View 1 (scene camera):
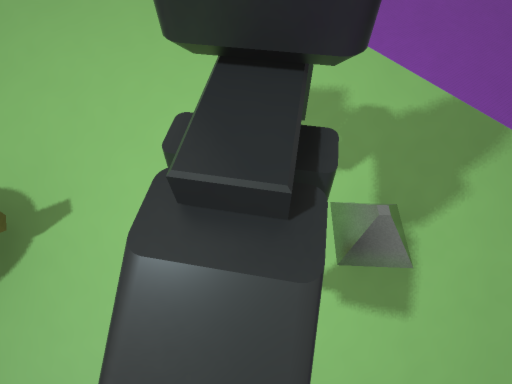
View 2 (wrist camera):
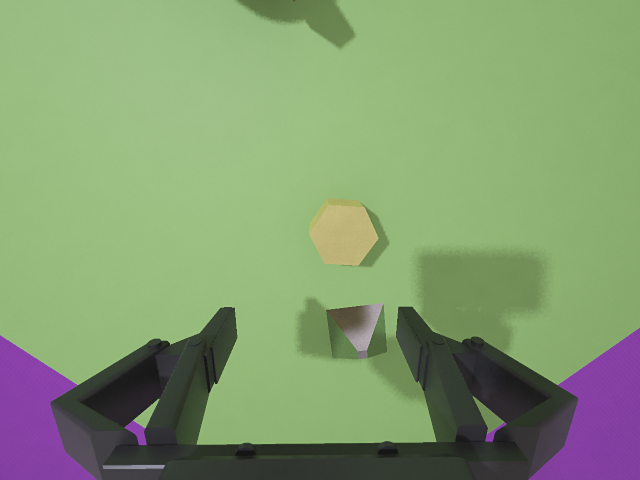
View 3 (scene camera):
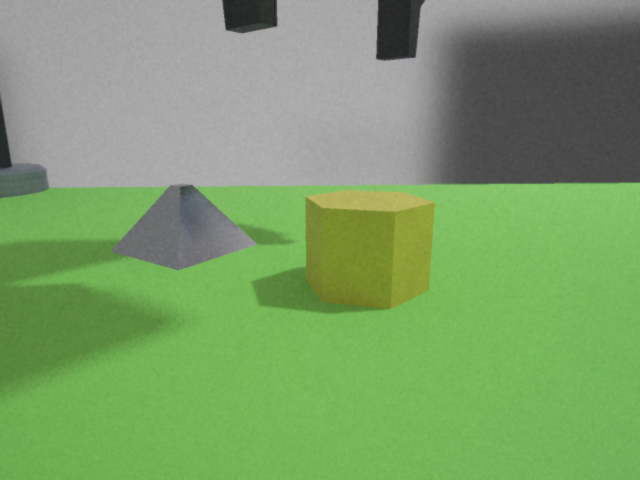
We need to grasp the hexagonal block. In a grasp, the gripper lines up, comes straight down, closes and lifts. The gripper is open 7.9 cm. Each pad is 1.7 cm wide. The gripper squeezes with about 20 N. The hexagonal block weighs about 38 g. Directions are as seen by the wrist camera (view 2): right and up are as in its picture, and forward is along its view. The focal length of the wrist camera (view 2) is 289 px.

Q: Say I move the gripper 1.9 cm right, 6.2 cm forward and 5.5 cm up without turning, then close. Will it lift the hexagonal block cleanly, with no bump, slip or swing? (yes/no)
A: yes

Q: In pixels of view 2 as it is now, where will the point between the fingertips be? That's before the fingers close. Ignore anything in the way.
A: (344, 220)

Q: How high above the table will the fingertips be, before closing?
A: 1.1 cm
